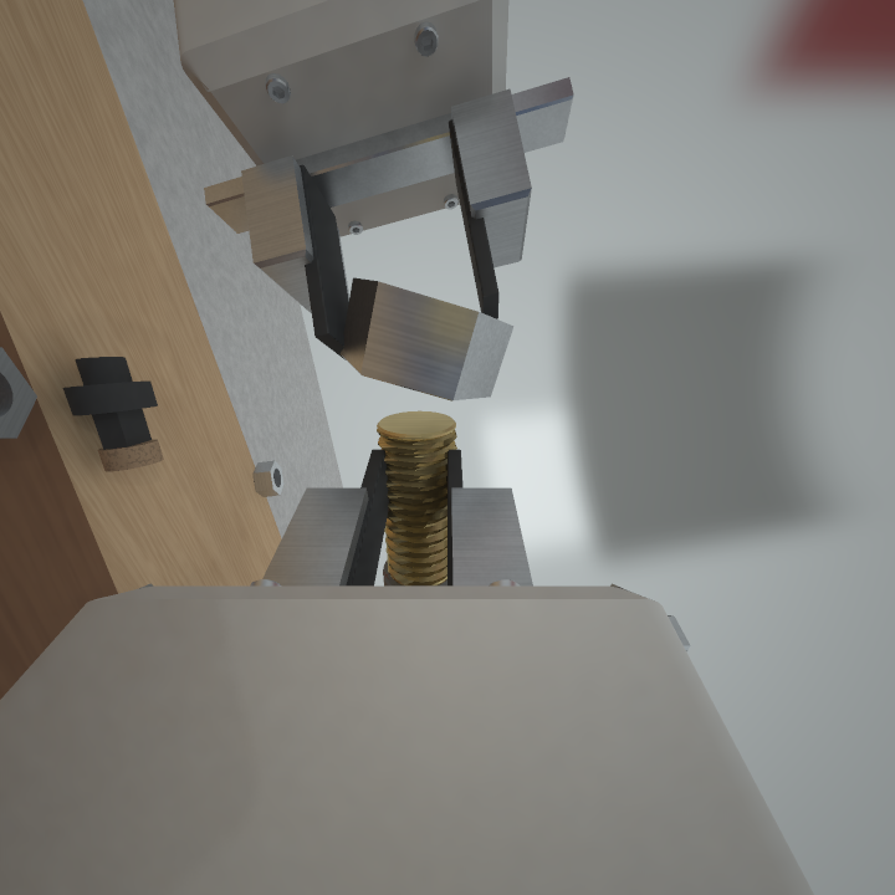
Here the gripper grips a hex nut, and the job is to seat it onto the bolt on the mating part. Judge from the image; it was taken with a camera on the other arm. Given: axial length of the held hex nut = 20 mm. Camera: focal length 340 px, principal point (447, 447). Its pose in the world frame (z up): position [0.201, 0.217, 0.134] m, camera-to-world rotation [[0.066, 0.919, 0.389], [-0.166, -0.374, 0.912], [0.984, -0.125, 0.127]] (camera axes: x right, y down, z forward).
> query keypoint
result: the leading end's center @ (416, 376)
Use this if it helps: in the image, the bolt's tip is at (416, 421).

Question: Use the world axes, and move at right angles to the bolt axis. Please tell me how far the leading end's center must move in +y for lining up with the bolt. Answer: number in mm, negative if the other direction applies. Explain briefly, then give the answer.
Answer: Move right ≈ -0.3 mm, along [0.07, -0.07, 1.00]
Move away from the camera ≈ -3.0 mm, along [0.00, 1.00, 0.07]
y: -0.3 × -0.07 + -3.0 × 1.0 = -3.0 mm
Answer: -3.0
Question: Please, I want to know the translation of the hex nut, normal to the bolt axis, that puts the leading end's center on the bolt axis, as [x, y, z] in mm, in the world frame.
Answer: [0.0, -3.0, -0.6]
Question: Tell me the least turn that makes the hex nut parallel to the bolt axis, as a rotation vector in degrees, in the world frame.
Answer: [0, -16, -1]
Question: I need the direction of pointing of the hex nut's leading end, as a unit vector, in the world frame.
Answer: [0.94, 0.01, -0.34]
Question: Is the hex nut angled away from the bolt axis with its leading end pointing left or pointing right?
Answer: left
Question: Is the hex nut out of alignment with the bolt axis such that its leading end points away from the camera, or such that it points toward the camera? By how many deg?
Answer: 1 degree toward
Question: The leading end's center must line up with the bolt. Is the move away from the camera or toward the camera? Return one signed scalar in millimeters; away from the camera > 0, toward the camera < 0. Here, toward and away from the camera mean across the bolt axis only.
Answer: -3.0
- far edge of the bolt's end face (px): (416, 411)
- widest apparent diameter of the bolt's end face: 75 px
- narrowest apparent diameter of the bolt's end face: 23 px
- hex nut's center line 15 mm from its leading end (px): (429, 323)
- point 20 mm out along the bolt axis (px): (414, 350)
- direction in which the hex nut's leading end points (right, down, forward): [-0.27, 0.90, 0.33]
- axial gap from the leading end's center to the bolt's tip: 12.4 mm
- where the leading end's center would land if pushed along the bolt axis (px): (417, 418)
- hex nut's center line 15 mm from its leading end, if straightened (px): (414, 320)
